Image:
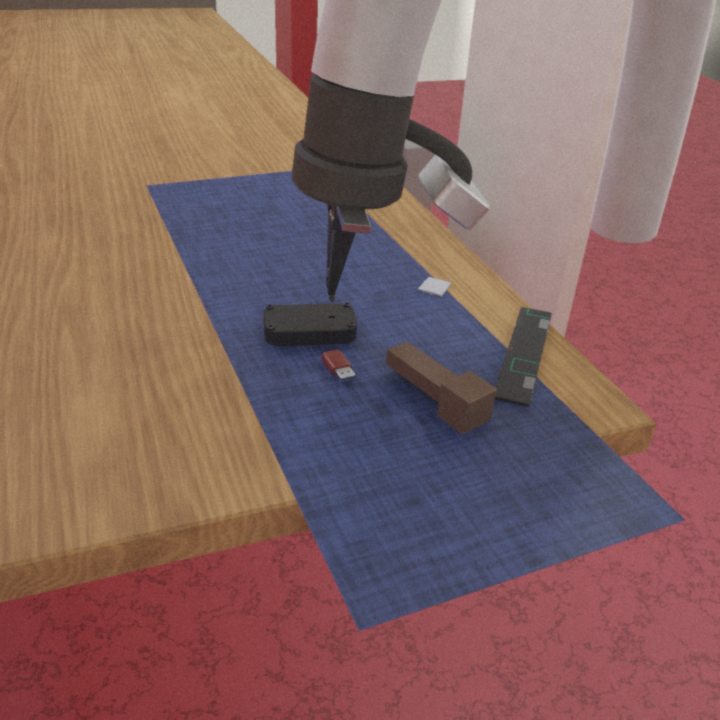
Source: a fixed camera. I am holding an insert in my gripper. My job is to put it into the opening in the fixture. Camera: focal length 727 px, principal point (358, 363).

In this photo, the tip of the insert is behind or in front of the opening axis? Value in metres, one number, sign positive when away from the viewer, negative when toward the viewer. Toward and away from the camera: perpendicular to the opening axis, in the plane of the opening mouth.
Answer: +0.0068

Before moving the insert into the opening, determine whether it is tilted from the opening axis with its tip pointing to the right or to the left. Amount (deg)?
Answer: Hard to tell from this view: probably between 11 degrees left and 28 degrees right. I'd look again from closer, or from another side.

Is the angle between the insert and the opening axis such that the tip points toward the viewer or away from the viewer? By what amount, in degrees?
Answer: Unclear from this view: probably between 8 degrees toward and 39 degrees away. A closer look or another angle would help.

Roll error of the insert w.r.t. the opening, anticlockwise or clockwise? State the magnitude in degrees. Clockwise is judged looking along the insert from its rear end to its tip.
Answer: Can't tell exactly from this view: probably between 59 degrees clockwise and 19 degrees anticlockwise. I'd look again from closer, or from another side.
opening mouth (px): (332, 316)
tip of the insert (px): (331, 301)
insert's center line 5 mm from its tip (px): (331, 296)
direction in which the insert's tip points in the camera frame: [-0.04, 0.80, 0.60]
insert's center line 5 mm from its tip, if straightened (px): (331, 296)
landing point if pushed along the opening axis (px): (331, 312)
